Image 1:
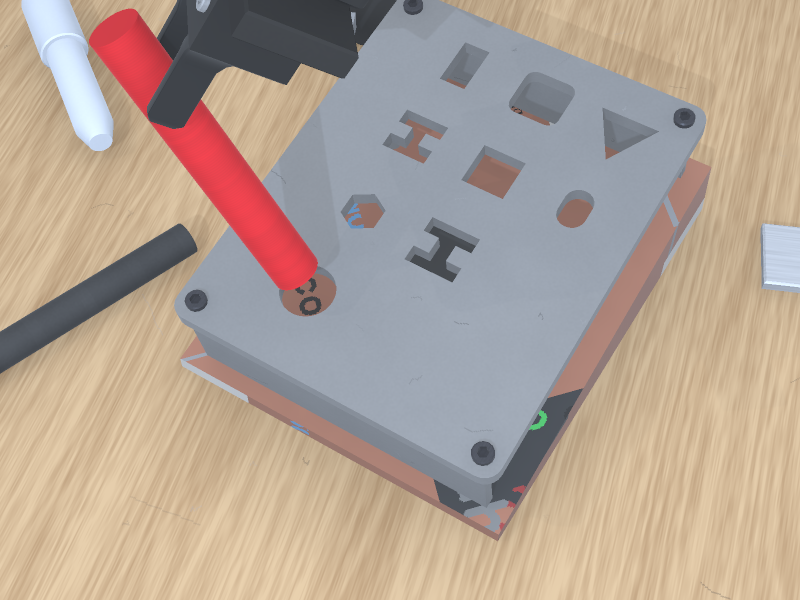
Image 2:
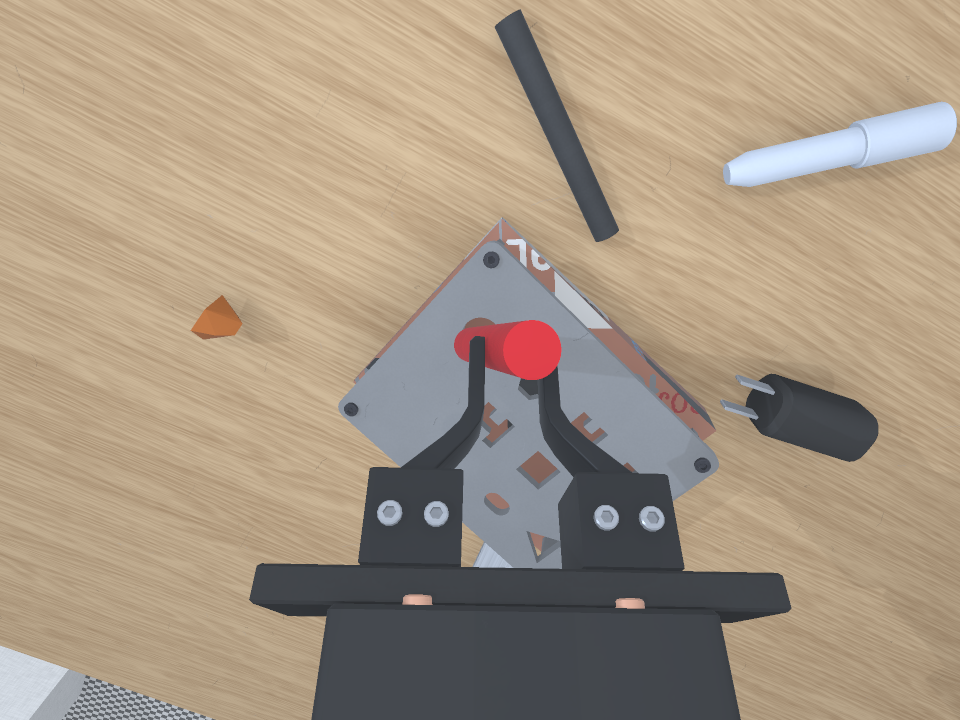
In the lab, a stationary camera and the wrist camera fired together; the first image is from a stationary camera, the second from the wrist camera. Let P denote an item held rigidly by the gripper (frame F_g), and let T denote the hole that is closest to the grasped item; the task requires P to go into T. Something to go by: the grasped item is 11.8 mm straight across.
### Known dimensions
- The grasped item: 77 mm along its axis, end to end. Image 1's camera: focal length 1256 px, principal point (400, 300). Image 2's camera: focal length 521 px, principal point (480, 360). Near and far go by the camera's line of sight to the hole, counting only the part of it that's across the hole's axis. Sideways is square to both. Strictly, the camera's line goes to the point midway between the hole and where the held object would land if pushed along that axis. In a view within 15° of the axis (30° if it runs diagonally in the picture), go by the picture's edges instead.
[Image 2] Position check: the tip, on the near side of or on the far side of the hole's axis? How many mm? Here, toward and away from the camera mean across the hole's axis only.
near side, 0.3 mm
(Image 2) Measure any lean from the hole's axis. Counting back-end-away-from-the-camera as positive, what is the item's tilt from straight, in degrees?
-25 degrees
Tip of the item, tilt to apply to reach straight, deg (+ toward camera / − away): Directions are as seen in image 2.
25°
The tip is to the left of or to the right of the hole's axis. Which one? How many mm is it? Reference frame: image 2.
left, 1.6 mm
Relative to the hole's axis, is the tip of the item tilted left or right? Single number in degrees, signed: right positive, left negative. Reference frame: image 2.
-8
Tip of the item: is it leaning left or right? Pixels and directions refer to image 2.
Left.
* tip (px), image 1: (296, 271)
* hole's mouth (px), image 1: (307, 290)
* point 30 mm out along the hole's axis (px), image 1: (287, 230)
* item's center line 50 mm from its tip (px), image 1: (184, 122)
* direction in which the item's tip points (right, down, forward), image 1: [0.43, 0.63, 0.64]
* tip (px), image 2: (471, 344)
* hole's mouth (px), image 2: (481, 337)
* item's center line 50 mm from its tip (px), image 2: (503, 347)
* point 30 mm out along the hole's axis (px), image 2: (464, 365)
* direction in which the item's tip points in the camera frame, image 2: [-0.17, -0.04, 0.98]
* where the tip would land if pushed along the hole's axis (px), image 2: (477, 334)
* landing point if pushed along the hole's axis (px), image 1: (304, 295)
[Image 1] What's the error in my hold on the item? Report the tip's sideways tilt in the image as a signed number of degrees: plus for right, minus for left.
15°
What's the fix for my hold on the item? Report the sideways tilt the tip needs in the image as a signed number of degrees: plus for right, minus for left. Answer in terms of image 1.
-15°
